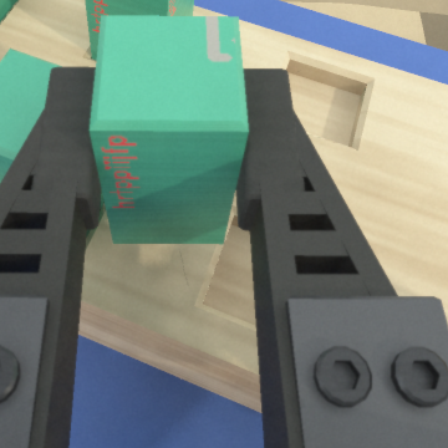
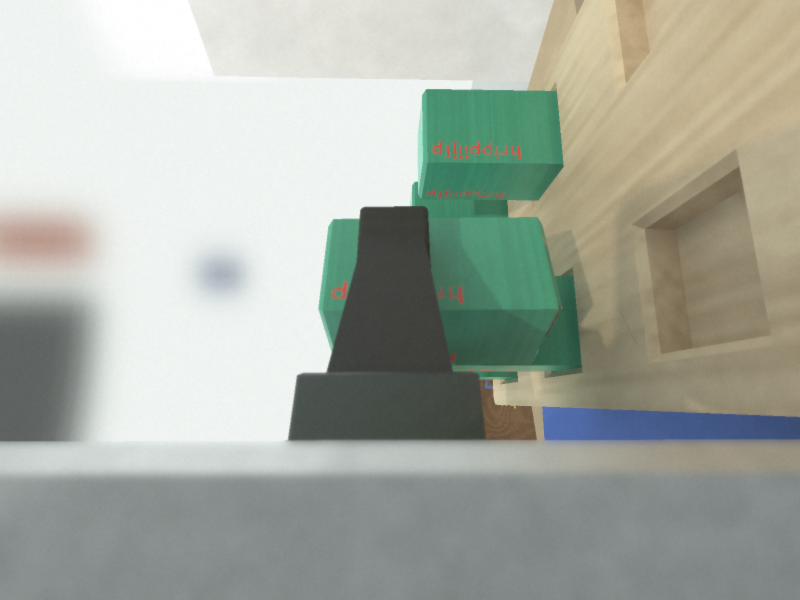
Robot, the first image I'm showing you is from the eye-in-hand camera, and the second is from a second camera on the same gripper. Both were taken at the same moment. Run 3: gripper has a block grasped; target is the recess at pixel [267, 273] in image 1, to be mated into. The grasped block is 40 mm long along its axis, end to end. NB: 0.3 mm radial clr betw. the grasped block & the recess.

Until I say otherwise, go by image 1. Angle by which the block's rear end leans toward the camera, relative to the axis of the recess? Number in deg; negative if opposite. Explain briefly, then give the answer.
If it were straight, the block would be seen about 26° from end-on
It's seen about 26° from end-on
Its rear end leans 26 - 26 = 0°
So: 0
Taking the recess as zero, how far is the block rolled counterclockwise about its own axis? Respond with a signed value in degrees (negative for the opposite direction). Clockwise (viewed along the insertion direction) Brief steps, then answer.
Across its tip, its midline runs from (121, 196) to (215, 196)
Matched to the recess, that would run from (125, 181) to (212, 212)
So it's rolled about 21° counterclockwise
So: +21
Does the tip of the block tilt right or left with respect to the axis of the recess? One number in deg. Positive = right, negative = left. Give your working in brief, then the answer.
Tip at (168, 196)
30 mm back along its center line: (169, 106)
If it were straight, that would be at (176, 108)
The difference has a component of 7.6 px left
At about 6.6 px/mm, that's 7.6 / 6.6 = 1.2 mm
Its rear end leans asin(1.2 / 30) = 2° that way, so its tip points right
So: +2
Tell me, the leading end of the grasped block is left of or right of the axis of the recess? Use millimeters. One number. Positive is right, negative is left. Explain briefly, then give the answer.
Tip at (168, 196), recess at (267, 273)
Gap along the axis ≈ 12.7 mm
Pushed straight in, it lands at (166, 222)
Its miss has a component of 112.2 px left
Scale that way ≈ 4.82 px/mm
Offset = 112.2 / 4.82 = 23.3 mm
So: -23.3
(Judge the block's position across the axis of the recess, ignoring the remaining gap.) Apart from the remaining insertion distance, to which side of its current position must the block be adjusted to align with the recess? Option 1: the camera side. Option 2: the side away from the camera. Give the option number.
1
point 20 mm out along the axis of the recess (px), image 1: (289, 237)
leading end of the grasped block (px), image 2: (538, 293)
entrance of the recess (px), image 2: (685, 271)
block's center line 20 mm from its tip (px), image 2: (434, 293)
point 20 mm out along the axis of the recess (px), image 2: (543, 270)
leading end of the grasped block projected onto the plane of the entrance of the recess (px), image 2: (604, 293)
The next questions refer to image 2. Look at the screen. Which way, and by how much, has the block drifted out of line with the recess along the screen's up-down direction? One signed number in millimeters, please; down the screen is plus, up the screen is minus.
+3.6 mm
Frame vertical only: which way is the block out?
Toward the bottom
